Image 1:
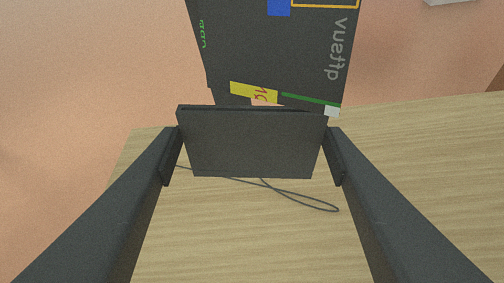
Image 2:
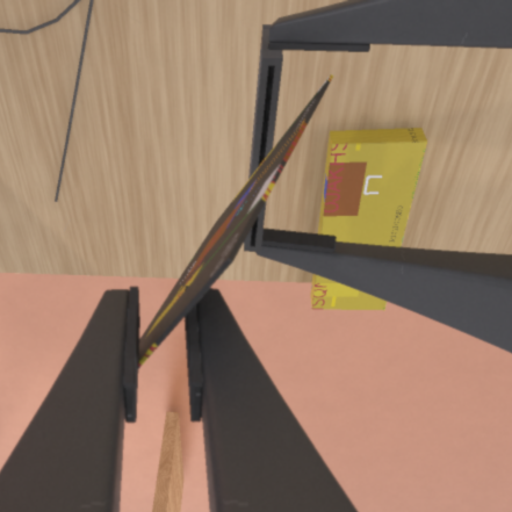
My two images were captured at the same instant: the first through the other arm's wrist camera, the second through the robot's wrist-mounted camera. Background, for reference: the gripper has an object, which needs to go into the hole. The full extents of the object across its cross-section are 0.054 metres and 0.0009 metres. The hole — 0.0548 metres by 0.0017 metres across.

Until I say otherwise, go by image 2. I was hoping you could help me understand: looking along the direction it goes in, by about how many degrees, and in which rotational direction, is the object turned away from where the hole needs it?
30° clockwise
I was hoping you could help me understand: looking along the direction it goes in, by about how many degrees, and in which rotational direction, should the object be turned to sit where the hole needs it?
30° counterclockwise
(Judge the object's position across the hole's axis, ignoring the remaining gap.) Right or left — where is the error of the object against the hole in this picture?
Right
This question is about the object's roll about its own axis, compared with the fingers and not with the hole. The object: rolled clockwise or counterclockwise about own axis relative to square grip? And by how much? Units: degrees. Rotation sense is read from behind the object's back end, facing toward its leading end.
30° clockwise
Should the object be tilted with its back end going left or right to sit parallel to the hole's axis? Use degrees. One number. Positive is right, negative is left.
+14
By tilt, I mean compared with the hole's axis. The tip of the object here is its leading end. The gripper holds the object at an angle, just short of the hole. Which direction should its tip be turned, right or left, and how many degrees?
Left, 14 degrees
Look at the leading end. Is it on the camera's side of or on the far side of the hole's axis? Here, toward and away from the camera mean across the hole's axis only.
camera's side
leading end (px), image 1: (264, 100)
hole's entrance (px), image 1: (251, 109)
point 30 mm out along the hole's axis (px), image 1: (251, 32)
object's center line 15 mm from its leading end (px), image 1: (265, 59)
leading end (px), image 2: (267, 158)
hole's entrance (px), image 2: (261, 165)
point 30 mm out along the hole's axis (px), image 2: (260, 215)
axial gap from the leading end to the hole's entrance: 6 mm
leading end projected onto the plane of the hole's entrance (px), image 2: (267, 150)
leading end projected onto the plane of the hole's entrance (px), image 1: (264, 112)
